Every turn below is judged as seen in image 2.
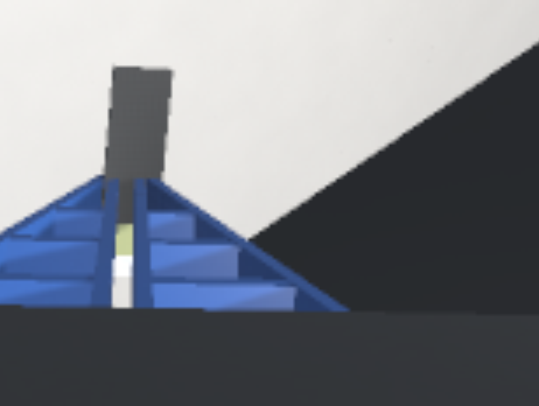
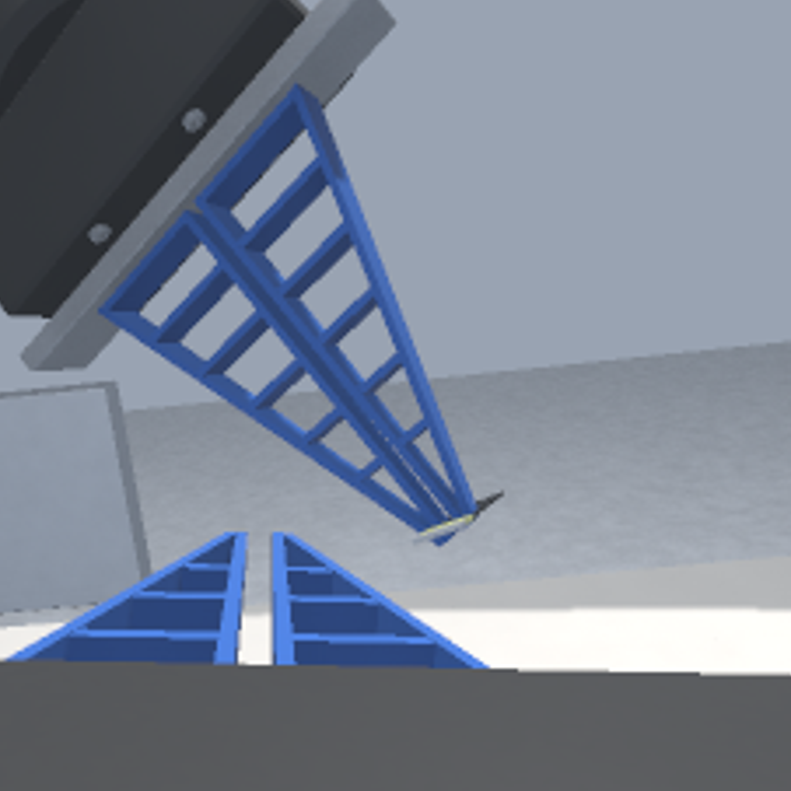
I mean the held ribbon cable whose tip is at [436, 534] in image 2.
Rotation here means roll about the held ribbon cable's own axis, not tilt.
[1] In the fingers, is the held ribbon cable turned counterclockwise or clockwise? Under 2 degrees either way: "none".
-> Clockwise
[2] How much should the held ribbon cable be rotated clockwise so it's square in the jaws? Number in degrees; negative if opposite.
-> -17
